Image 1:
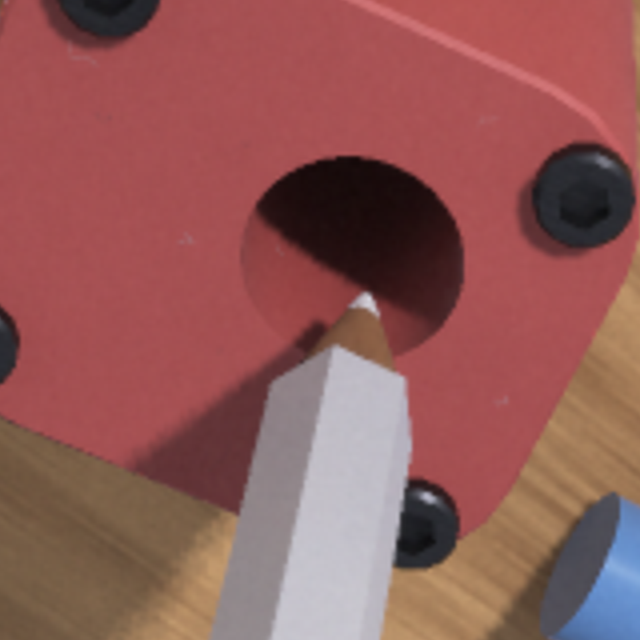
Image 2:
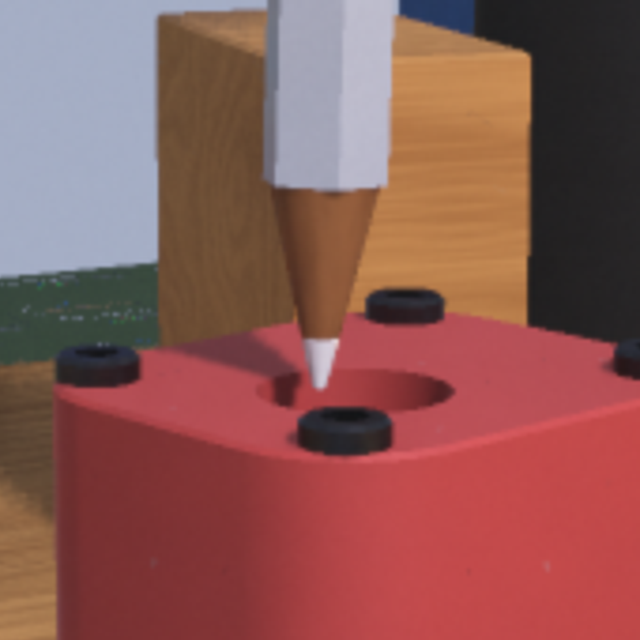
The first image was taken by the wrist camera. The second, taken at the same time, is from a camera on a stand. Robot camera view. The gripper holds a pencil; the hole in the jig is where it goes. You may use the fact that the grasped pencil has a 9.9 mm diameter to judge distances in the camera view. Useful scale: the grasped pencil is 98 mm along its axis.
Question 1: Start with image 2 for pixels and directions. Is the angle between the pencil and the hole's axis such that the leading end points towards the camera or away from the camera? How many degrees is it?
2° towards
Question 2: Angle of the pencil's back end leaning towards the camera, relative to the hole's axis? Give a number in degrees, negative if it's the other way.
-2
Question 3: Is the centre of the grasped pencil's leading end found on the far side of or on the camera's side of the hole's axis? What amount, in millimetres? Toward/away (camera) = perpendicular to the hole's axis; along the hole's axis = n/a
0.2 mm to the far side
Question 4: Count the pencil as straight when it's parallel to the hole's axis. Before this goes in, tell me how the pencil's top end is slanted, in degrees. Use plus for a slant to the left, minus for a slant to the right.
-2°
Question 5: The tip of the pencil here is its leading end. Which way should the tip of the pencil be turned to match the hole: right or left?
Right
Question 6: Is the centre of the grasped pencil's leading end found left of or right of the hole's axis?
left
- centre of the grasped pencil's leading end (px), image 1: [365, 299]
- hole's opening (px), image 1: [352, 262]
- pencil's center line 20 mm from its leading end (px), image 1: [335, 448]
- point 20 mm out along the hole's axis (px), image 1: [335, 413]
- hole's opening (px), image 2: [354, 390]
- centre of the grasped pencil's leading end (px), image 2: [318, 387]
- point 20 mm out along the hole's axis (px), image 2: [355, 129]
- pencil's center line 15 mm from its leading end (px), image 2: [324, 192]
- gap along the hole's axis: 0.2 mm
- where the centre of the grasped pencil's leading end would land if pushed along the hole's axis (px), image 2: [318, 389]
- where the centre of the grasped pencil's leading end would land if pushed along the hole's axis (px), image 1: [365, 298]
